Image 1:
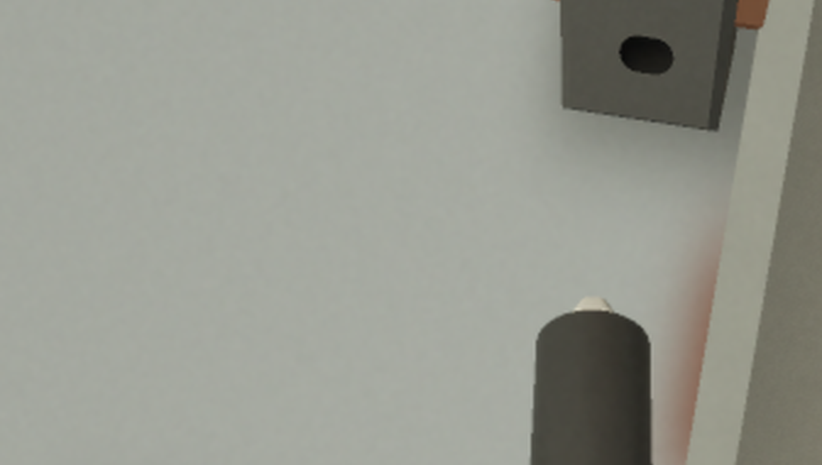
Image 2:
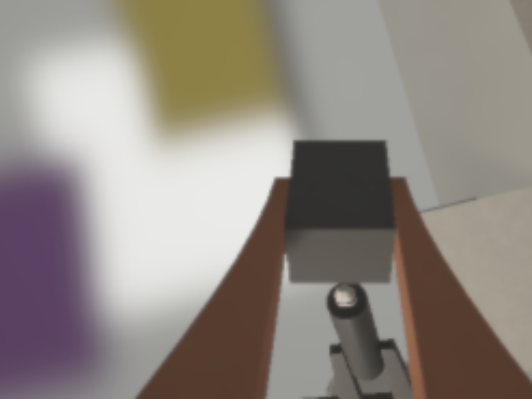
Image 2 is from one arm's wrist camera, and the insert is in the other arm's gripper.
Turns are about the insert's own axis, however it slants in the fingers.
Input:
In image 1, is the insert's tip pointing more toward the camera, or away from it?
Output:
Away

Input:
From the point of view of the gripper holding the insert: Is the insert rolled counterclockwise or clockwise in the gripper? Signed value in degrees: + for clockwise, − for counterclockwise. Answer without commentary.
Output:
0
